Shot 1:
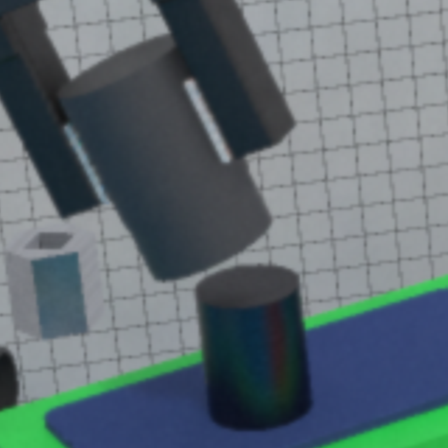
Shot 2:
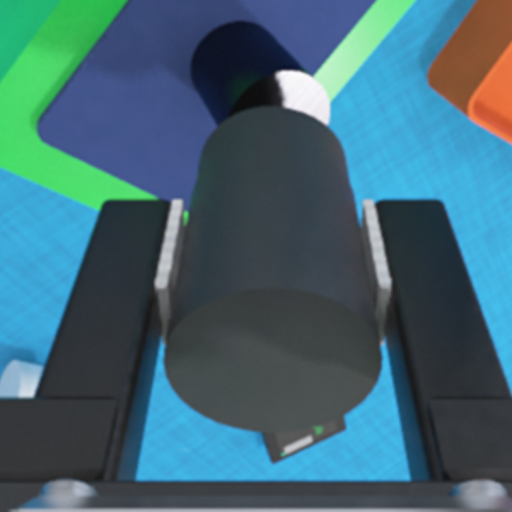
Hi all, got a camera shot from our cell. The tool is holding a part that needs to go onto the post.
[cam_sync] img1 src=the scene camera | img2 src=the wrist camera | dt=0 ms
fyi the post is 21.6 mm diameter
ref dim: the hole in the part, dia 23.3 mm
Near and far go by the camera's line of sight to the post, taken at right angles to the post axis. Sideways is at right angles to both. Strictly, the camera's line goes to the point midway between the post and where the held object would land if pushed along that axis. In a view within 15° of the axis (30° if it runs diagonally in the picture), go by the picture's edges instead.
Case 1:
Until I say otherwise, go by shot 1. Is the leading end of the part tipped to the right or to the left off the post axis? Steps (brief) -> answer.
Leading end at [213, 248]
30 mm back along its center line: [147, 118]
If it were straight, that would be at [196, 109]
The difference has a component of 50.3 px to the left
At about 5.06 px/mm, that's 50.3 / 5.06 = 9.9 mm
Its rear end leans asin(9.9 / 30) = 19° that way, so its leading end points to the right
Answer: right

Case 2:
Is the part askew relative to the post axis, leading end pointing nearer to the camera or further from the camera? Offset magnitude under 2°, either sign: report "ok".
nearer

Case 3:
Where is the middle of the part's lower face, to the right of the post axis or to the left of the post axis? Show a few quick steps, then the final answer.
Leading end at [213, 248], post at [247, 285]
Gap along the axis ≈ 9.5 mm
Pushed straight on, it lands at [218, 291]
Its miss has a component of 29.3 px to the left
Scale that way ≈ 4.95 px/mm
Offset = 29.3 / 4.95 = 5.9 mm
Answer: left
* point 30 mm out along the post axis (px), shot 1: [231, 148]
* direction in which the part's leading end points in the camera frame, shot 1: [0.41, 0.88, 0.22]
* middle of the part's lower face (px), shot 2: [273, 168]
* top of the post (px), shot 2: [279, 122]
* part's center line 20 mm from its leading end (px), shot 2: [272, 244]
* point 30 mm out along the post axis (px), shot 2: [348, 213]
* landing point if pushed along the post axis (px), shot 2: [255, 142]
